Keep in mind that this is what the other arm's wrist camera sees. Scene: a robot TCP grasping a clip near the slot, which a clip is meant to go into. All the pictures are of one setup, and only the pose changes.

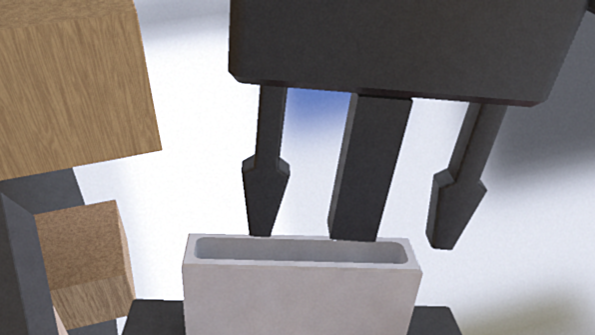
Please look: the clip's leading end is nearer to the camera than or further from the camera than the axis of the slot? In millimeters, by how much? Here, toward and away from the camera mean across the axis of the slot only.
nearer, 4.7 mm

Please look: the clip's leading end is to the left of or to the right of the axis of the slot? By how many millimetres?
right, 6.5 mm

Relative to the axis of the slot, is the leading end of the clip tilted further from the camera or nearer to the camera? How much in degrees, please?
further, 1°
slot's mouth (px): (300, 250)
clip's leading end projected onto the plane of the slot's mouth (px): (343, 274)
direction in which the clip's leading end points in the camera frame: [-0.08, 0.78, 0.62]

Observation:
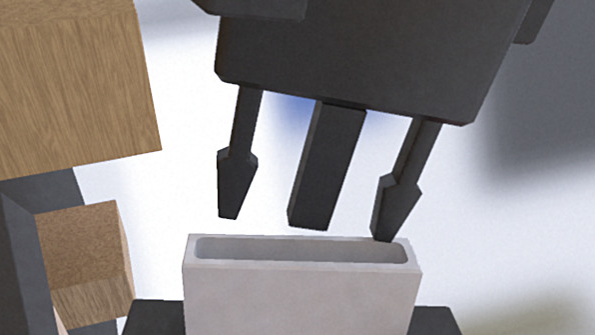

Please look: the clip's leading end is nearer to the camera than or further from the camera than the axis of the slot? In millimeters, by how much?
further, 3.4 mm

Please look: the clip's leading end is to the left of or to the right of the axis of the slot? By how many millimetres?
right, 0.4 mm
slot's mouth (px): (300, 250)
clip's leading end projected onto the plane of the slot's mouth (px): (304, 237)
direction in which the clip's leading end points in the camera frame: [-0.19, 0.77, 0.61]

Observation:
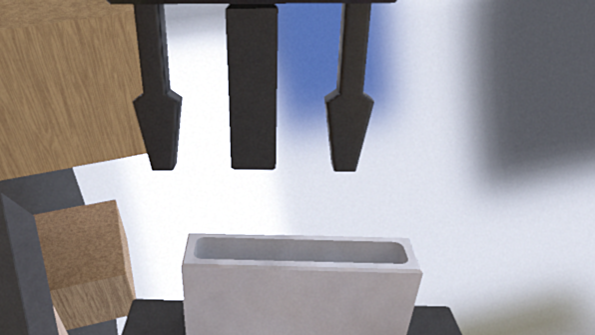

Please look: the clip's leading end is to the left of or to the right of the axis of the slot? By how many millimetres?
left, 7.1 mm

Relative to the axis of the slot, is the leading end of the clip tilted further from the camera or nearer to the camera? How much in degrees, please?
nearer, 8°
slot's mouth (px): (300, 250)
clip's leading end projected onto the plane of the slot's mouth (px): (252, 247)
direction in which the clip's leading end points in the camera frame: [0.01, 0.87, 0.50]

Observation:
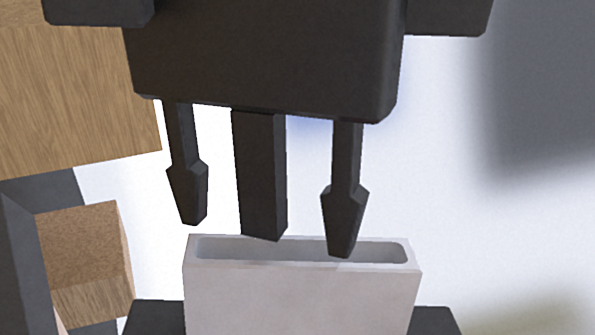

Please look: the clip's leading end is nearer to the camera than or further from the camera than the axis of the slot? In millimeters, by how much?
further, 0.9 mm

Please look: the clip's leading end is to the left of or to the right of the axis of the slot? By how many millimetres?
left, 5.5 mm
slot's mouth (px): (300, 250)
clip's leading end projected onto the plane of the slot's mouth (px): (263, 244)
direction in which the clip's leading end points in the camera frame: [0.05, 0.79, 0.61]

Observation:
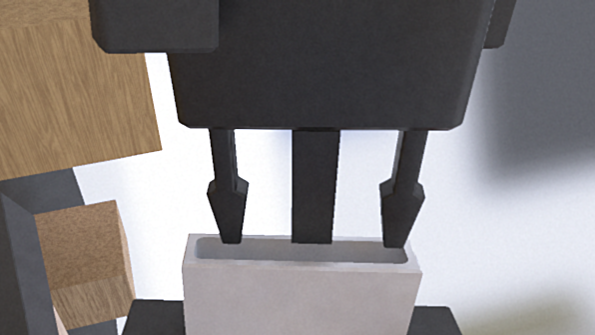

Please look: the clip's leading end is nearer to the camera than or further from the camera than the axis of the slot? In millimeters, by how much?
further, 2.0 mm

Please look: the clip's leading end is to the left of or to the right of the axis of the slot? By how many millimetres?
right, 1.4 mm

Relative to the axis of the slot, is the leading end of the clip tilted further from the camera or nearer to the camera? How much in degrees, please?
further, 9°
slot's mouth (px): (300, 250)
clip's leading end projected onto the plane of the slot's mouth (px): (310, 243)
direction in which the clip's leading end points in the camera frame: [0.04, 0.70, 0.71]

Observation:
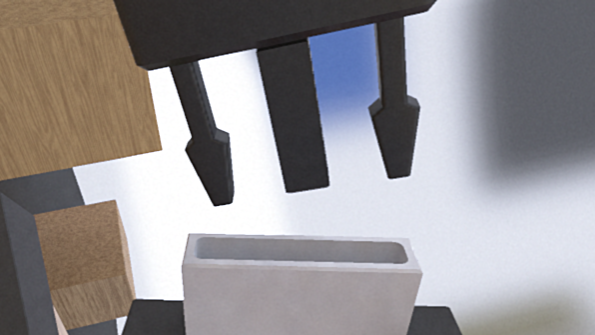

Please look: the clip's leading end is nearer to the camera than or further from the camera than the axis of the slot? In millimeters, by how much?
further, 0.4 mm

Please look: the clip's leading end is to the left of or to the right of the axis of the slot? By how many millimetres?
right, 0.2 mm

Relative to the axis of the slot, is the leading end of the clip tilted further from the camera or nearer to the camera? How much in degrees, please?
further, 2°
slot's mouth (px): (300, 250)
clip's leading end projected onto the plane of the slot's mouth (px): (302, 248)
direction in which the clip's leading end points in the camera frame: [0.22, 0.77, 0.60]

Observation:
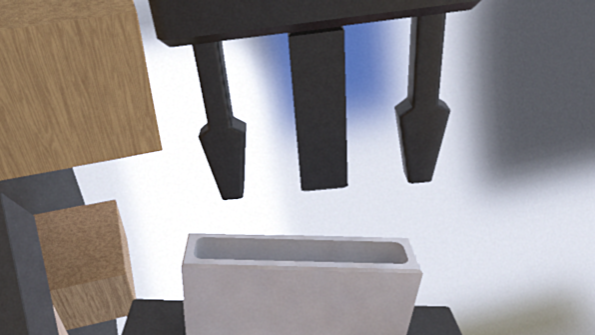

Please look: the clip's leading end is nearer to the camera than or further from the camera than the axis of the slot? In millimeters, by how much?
nearer, 2.1 mm

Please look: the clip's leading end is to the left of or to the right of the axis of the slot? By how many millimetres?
right, 2.2 mm
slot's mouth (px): (300, 250)
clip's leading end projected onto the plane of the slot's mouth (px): (315, 260)
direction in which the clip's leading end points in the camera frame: [0.13, 0.79, 0.60]
